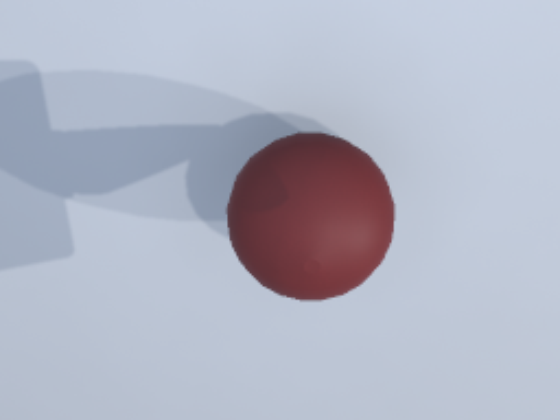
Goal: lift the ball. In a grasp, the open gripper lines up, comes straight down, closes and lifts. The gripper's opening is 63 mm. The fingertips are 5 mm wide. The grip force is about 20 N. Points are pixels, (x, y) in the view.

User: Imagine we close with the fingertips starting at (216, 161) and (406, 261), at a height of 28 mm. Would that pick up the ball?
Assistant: Yes.
